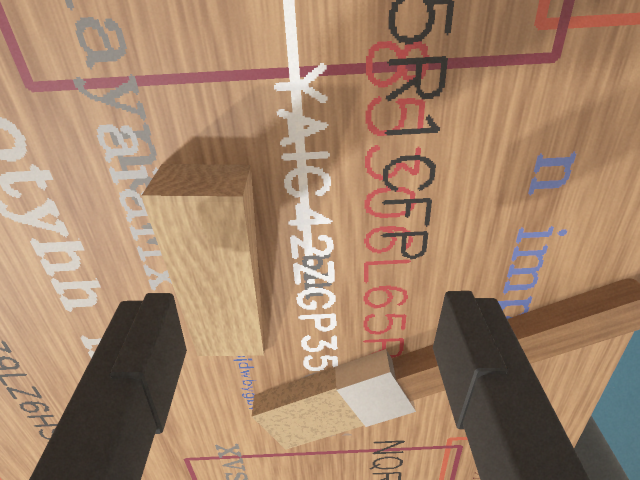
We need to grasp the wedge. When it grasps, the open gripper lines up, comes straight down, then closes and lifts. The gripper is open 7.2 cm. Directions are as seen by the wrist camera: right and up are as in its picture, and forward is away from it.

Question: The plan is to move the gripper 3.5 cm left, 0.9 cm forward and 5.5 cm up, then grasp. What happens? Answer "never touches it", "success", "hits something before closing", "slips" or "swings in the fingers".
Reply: never touches it
